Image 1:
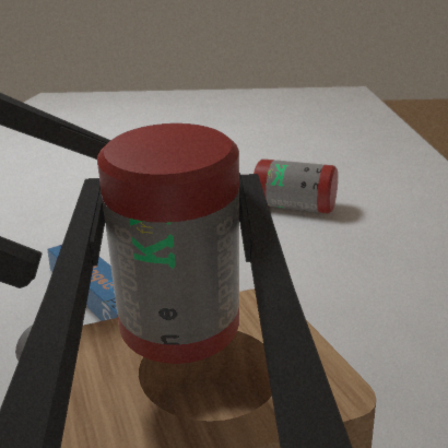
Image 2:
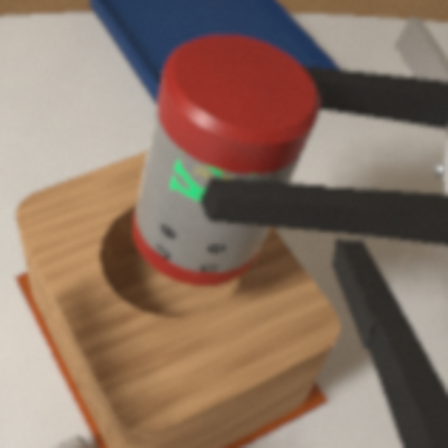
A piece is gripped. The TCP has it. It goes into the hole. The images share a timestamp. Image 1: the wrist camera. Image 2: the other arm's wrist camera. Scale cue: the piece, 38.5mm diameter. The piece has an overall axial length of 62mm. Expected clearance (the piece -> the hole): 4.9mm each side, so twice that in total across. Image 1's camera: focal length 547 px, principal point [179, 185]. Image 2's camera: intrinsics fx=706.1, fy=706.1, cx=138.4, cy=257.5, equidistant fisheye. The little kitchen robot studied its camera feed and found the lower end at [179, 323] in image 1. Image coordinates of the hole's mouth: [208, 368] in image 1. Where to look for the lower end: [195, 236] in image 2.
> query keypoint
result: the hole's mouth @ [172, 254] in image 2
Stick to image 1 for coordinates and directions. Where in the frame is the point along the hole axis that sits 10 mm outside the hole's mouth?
[208, 343]
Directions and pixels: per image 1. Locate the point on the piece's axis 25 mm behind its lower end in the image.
[175, 259]
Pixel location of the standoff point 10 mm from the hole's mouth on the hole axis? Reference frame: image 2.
[173, 236]
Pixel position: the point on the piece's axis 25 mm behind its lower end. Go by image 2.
[212, 181]
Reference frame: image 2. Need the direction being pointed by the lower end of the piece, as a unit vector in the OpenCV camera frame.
[-0.13, 0.57, 0.81]
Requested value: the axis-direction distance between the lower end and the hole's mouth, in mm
21.4
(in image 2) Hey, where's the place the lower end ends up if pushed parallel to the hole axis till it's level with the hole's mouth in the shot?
[190, 275]
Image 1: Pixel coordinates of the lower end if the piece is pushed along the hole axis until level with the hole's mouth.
[182, 377]
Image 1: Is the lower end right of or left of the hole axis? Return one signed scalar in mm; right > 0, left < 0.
-9.1
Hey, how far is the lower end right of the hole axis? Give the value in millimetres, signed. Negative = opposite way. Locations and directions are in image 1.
-9.1
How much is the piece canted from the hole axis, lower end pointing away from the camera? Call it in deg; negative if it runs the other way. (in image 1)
7
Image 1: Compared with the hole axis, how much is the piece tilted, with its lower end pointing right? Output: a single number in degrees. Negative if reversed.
1
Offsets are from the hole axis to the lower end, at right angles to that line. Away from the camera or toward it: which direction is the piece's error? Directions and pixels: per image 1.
Toward the camera.
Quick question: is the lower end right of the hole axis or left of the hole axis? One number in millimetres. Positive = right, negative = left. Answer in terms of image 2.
6.6
